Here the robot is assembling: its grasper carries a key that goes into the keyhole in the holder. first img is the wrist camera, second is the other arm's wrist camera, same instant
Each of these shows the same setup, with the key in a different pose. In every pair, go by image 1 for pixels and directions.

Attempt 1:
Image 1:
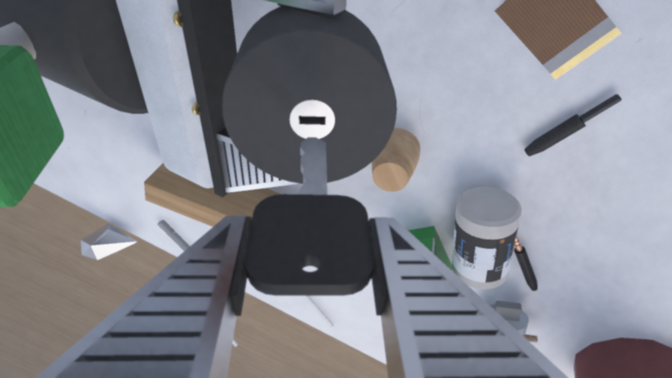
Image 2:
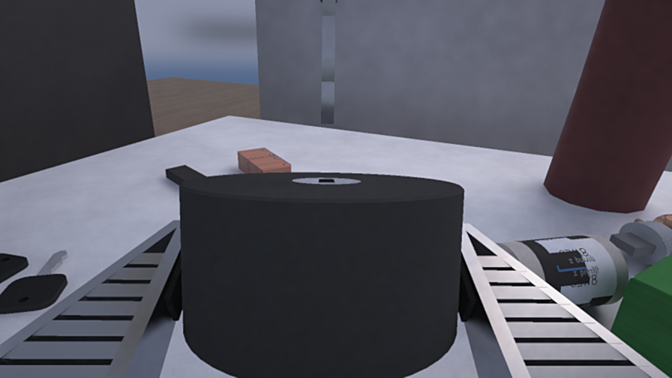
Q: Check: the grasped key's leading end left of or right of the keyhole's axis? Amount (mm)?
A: 0.0 mm
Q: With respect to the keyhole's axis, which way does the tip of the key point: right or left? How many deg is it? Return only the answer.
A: 0°
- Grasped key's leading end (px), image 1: [312, 140]

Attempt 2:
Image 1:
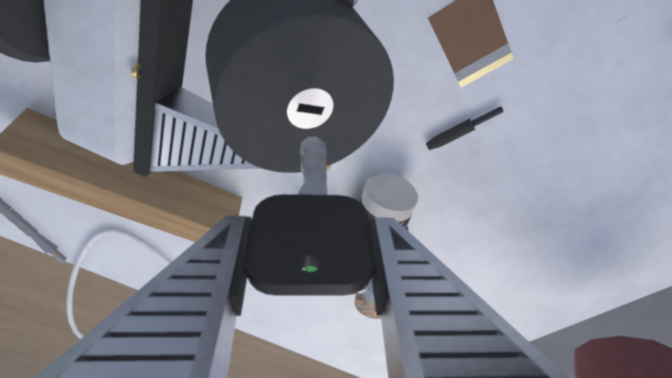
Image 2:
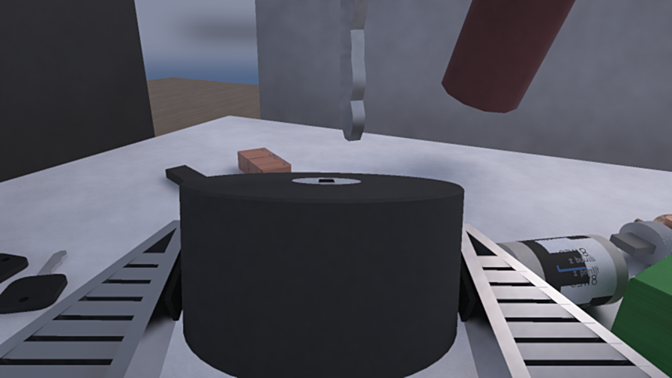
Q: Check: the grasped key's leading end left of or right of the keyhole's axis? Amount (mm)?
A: 3.2 mm left
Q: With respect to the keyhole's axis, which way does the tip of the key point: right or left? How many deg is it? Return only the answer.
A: 13° right
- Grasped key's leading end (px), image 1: [312, 140]
